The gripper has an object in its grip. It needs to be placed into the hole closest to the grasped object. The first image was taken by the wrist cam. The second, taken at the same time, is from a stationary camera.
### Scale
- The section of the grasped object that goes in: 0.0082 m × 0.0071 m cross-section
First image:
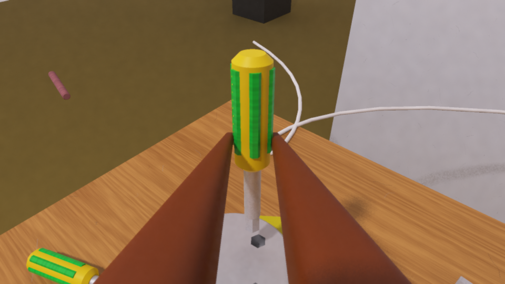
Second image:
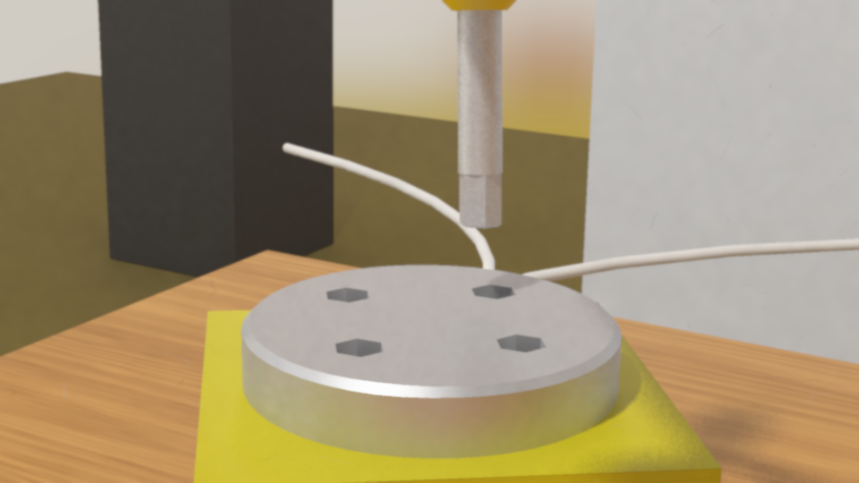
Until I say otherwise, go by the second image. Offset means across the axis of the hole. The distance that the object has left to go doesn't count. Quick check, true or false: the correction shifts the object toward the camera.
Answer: False
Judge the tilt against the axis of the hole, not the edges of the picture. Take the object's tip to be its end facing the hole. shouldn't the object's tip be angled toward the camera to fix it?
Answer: no
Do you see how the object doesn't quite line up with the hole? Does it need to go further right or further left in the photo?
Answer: It needs to go further right.
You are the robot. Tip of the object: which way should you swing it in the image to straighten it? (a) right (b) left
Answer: b
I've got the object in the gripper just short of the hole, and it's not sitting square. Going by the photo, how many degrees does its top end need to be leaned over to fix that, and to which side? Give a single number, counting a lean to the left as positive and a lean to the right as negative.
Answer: -2°
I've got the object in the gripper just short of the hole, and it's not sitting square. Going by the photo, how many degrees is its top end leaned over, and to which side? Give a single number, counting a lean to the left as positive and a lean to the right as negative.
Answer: 2°
